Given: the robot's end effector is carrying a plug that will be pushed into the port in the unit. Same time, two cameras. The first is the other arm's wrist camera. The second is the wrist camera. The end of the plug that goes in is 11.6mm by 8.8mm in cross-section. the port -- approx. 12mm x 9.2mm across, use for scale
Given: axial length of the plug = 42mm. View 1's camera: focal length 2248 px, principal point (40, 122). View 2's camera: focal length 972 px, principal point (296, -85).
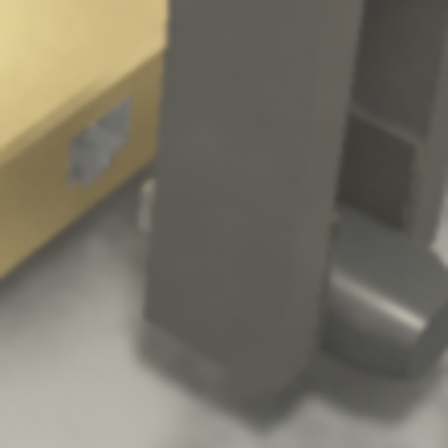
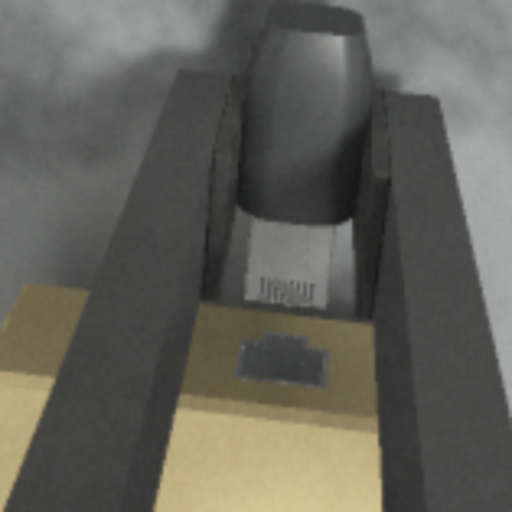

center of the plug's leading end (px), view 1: (165, 185)
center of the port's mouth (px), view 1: (99, 141)
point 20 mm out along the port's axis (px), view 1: (220, 207)
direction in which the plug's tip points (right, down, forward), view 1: [-0.77, -0.42, 0.48]
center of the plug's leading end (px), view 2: (286, 290)
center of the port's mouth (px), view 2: (282, 363)
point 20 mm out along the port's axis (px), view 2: (295, 243)
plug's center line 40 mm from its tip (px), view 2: (313, 33)
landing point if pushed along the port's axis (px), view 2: (279, 354)
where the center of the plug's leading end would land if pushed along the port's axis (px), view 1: (101, 149)
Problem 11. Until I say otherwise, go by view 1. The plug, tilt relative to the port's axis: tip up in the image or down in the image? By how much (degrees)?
0°
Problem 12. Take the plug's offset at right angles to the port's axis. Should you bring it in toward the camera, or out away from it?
In toward the camera
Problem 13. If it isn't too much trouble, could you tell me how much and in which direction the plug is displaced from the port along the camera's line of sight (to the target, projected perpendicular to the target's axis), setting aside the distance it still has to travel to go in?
2 mm away from the camera
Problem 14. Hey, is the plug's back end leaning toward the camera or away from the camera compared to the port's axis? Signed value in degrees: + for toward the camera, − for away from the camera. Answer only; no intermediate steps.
0
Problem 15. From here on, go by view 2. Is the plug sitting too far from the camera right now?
Yes
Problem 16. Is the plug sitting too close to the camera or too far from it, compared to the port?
Too far
